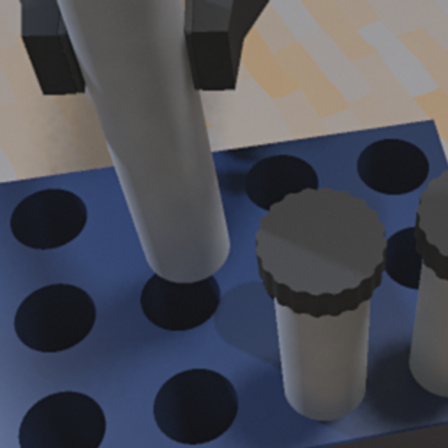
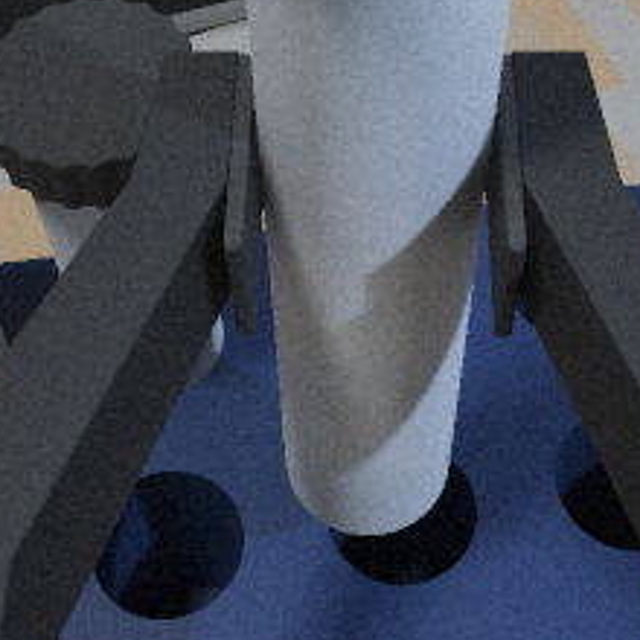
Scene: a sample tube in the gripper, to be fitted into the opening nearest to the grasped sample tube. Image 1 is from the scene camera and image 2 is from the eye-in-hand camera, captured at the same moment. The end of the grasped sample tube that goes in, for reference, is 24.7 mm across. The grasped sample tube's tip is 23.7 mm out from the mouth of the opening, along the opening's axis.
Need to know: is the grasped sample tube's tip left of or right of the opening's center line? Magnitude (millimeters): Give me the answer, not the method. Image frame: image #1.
5.8 mm right
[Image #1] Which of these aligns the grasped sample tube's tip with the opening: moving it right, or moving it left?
Left
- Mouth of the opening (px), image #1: x=180, y=296
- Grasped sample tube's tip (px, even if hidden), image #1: x=188, y=249
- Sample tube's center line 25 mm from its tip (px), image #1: x=174, y=197
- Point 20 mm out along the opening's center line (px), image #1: x=170, y=260
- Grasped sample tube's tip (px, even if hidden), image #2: x=367, y=459
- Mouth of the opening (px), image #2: x=401, y=510
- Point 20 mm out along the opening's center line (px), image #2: x=403, y=461
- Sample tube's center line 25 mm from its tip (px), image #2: x=369, y=381
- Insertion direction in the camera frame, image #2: [0.01, 0.60, 0.80]
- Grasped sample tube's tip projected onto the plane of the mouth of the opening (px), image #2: x=367, y=518
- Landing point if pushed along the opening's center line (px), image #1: x=198, y=292
